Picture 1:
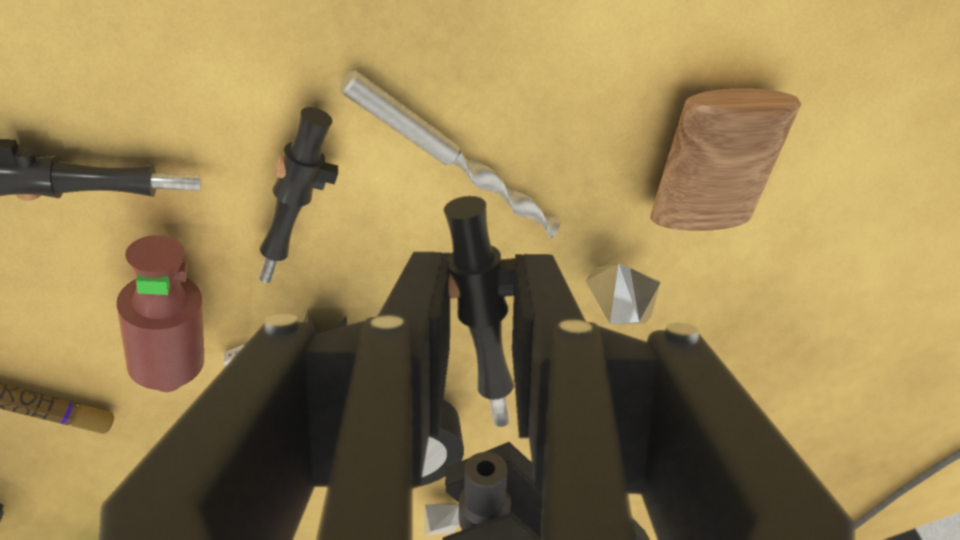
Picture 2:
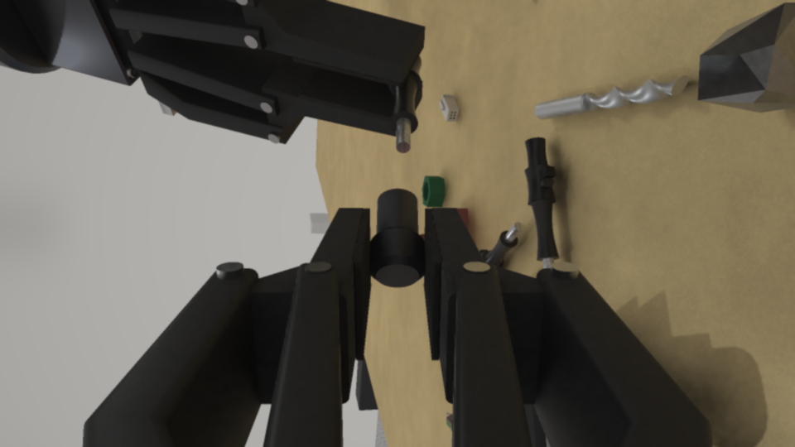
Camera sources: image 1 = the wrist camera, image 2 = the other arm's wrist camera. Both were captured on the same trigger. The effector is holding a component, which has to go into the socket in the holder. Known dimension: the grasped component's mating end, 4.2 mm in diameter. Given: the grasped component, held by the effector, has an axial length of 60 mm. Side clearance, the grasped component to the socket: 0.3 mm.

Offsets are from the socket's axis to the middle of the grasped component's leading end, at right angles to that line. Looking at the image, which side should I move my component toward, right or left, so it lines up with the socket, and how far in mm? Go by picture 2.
Left, 1.6 mm
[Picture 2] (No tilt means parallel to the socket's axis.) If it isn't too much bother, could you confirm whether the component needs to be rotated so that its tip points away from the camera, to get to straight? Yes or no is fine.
Yes
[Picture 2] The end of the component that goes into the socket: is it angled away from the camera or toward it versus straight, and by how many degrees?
Toward the camera, 8.6°
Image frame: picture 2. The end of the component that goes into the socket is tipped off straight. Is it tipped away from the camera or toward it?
toward
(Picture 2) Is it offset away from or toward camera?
Toward
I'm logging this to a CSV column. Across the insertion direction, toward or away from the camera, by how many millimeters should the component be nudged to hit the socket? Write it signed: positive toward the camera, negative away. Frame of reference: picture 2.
-3.4
